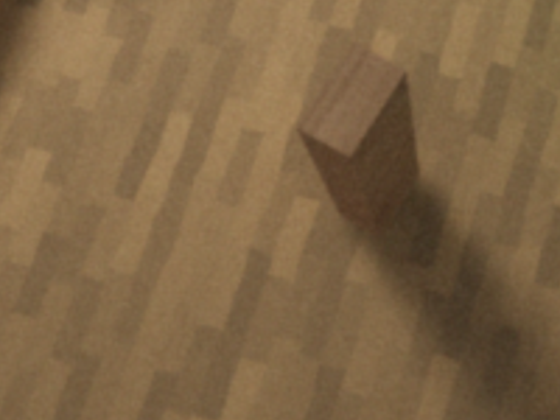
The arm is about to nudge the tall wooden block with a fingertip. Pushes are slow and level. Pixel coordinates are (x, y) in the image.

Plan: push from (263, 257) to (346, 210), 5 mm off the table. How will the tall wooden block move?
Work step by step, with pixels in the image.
In the image, it goes mostly right.
The center of mass is at (368, 155). Projected to the push's height, it's at (379, 192).
The push's line passes through the center of mass.
Pushing right, through the center of mass, slides it with almost no turn.
Answer: It slides along with almost no turn.
